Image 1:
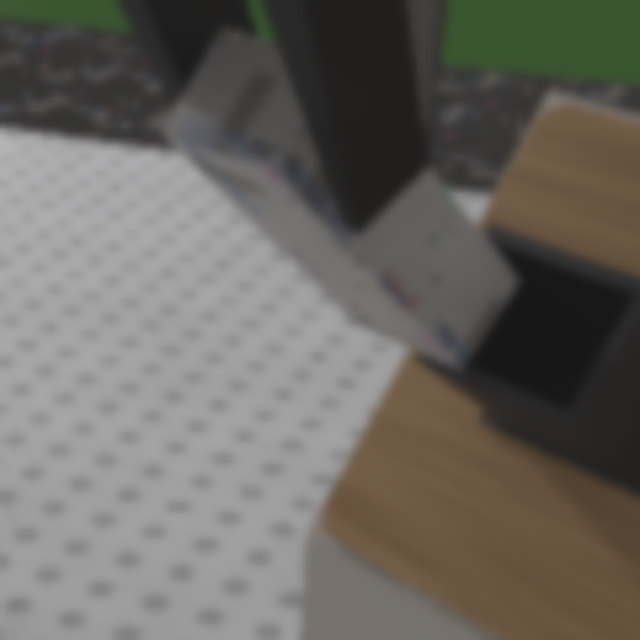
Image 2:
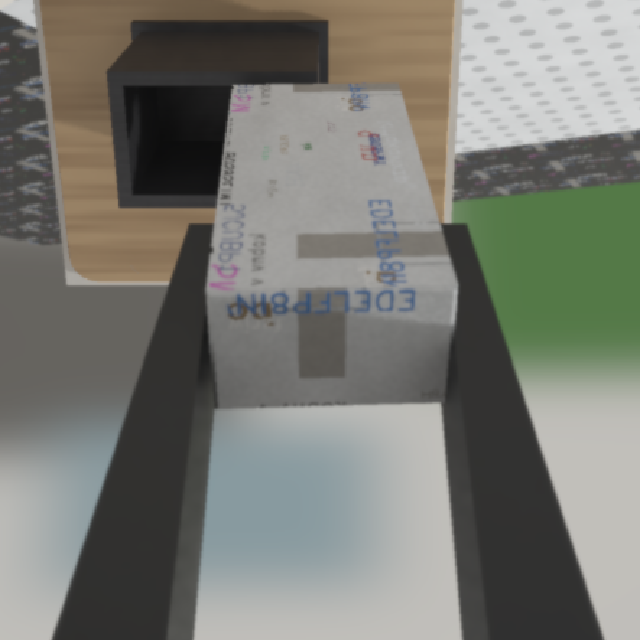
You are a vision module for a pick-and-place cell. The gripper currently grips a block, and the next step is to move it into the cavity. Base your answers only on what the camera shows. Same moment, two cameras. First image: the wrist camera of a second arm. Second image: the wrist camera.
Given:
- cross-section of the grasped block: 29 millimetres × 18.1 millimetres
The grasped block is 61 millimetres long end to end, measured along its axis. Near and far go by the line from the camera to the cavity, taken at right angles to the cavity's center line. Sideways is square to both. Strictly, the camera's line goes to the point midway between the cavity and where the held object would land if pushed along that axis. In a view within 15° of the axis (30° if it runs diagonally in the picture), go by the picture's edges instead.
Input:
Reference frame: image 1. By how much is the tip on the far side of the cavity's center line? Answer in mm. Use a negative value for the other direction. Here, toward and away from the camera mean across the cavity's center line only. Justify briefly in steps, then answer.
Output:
Image 1: tip at [434, 303], cavity at [528, 323]
Image 2: tip at [315, 129], cavity at [215, 141]
Let g be the gap along the axis, d the offset away from image 1's camera, and s the offset downward in image 1
s ≈ 7.5 mm
In image 1 it looks 15.7 mm out along the axis: 0.59 g + 0.81 d - 0.02 s = 15.7
In image 2 it looks 16.2 mm across the axis (right is positive): 0.99 d - 0.13 s = 16.2
Solving: g = 3.0 mm, d = 17.3 mm
Final answer: 17.3

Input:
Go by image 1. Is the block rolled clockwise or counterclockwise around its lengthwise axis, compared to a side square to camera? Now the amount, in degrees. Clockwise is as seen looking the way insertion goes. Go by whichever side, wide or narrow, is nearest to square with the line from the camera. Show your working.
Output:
Across its tip, its midline runs from [407, 344] to [460, 262]
Square to the camera, that would run from [399, 338] to [469, 268]
So it's rolled about 18° counterclockwise
Final answer: Counterclockwise, 18°

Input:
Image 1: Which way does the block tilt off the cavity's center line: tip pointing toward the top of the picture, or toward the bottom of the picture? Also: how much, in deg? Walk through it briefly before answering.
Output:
Tip at [434, 303]
50 mm back along its center line: [286, 140]
If it were straight, that would be at [276, 178]
The difference has a component of 35.4 px toward the top of the picture
At about 6.88 px/mm, that's 35.4 / 6.88 = 5.1 mm
Its back end leans asin(5.1 / 50) = 6° that way, so its tip points toward the bottom of the picture
Final answer: Down, 6°

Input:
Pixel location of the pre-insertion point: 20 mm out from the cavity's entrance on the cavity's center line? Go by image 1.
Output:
[475, 277]

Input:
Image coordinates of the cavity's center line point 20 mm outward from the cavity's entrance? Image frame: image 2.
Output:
[201, 183]

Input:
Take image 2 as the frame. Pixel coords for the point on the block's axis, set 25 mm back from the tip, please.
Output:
[321, 199]

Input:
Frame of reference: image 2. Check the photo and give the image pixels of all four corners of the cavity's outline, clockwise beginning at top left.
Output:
[122, 85], [302, 85], [303, 195], [132, 195]

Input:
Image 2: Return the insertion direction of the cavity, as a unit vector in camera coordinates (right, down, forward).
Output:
[0.00, -0.36, 0.93]

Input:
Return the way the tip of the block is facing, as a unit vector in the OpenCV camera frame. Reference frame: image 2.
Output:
[-0.04, -0.46, 0.89]

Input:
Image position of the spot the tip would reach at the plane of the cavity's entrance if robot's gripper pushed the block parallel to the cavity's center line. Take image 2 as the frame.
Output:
[316, 123]

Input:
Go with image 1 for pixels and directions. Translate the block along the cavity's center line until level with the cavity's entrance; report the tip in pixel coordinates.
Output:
[441, 310]

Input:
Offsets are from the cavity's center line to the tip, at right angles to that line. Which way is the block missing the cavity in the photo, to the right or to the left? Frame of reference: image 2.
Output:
It's missing it to the right.

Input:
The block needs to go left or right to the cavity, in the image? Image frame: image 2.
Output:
Left

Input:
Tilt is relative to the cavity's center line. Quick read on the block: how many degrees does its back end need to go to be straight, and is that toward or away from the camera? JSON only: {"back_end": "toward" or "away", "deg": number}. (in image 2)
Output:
{"back_end": "toward", "deg": 6}
